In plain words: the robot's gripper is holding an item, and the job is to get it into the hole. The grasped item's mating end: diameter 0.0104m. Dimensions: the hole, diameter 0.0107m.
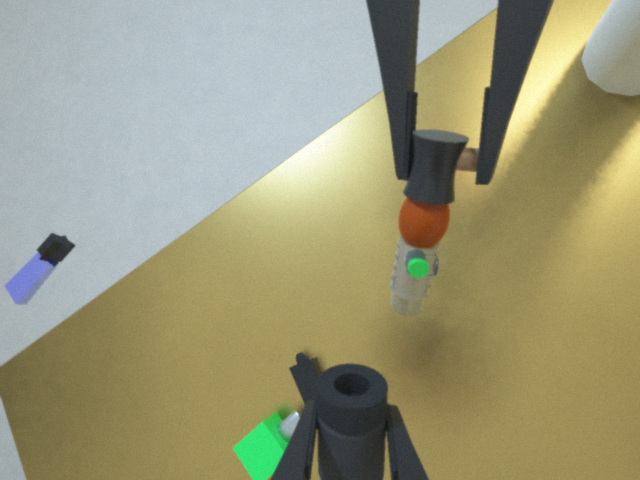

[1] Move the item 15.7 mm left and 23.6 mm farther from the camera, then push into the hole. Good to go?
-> No. That move goes the wrong way. Tilt the item's rear end 6° left and 11° farther from the camera, pivoting on its tip. Shift the item 15.7 mm left and 23.6 mm closer to the camera. Then push it straight in.
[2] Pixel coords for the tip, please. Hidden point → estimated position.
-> [405, 306]
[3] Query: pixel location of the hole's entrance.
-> [351, 384]
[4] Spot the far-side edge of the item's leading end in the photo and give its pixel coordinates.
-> [405, 298]
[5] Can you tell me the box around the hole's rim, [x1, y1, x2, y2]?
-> [333, 373, 370, 396]
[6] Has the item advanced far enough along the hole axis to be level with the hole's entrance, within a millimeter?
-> No
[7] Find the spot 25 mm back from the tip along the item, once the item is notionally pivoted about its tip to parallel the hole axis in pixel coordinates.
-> [409, 234]
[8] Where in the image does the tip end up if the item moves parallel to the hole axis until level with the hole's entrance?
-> [403, 345]
